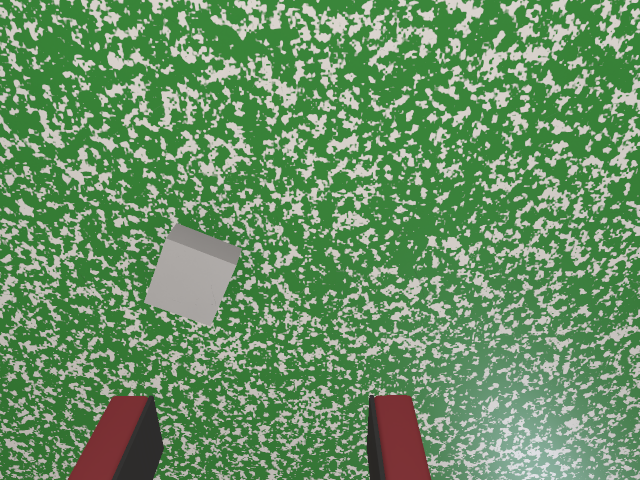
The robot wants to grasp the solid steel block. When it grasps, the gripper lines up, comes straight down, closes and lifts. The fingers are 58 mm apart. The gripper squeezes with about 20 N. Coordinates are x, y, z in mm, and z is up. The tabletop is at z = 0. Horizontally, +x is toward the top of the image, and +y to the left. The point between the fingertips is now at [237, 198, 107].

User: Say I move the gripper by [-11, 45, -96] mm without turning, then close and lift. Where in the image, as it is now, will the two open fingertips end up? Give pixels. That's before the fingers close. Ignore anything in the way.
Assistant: [128, 281] and [251, 280]

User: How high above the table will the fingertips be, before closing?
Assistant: 11 mm

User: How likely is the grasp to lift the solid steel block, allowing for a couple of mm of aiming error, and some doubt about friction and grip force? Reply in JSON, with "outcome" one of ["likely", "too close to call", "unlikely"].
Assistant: {"outcome": "likely"}
